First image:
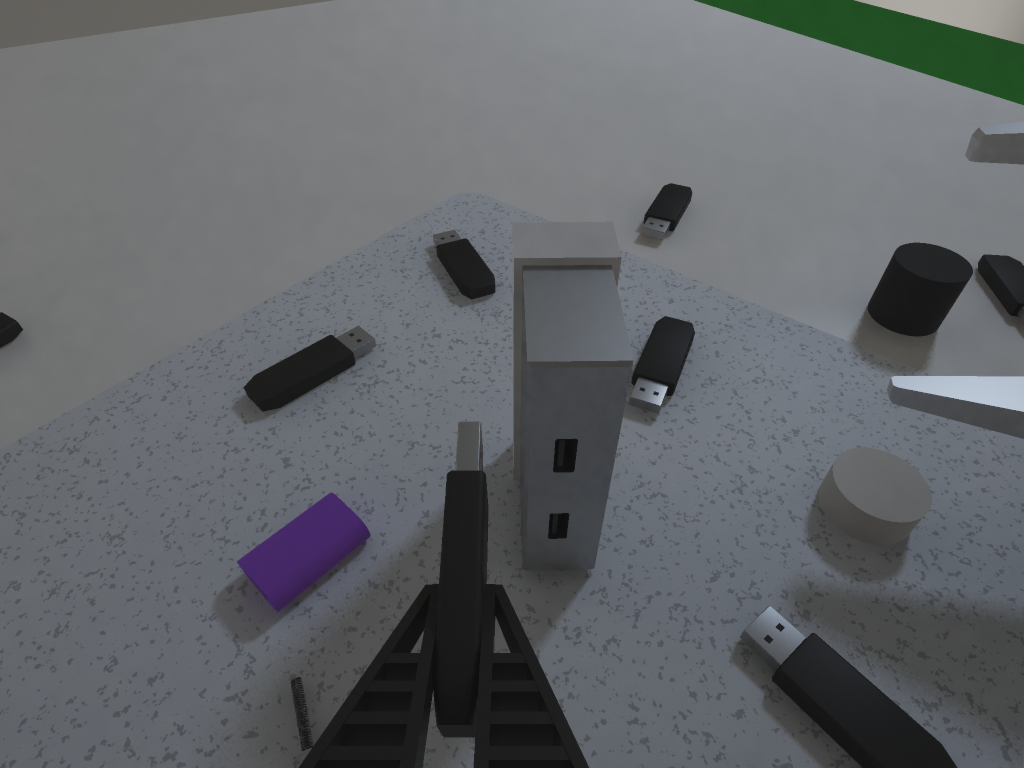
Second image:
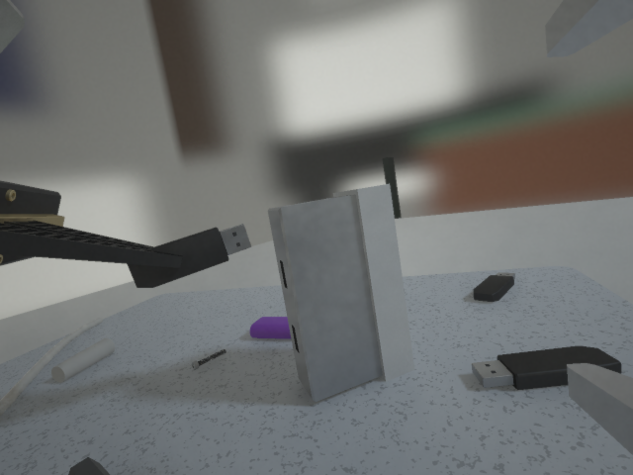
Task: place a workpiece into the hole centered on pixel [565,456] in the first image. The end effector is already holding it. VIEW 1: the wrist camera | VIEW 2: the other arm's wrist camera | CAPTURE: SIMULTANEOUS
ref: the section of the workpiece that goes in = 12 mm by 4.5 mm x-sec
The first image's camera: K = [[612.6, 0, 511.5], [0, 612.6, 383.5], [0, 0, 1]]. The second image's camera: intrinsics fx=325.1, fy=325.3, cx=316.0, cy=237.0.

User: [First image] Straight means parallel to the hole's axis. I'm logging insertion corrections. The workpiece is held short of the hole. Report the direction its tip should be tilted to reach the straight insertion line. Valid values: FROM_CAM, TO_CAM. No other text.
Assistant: FROM_CAM
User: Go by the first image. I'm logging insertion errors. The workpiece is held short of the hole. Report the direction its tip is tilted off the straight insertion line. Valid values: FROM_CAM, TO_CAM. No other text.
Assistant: TO_CAM
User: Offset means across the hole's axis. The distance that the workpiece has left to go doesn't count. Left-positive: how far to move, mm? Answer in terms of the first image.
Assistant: -20.4 mm
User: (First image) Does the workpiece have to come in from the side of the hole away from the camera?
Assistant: No
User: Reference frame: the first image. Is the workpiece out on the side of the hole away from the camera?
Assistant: No
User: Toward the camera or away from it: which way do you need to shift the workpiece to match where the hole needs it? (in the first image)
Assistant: Away
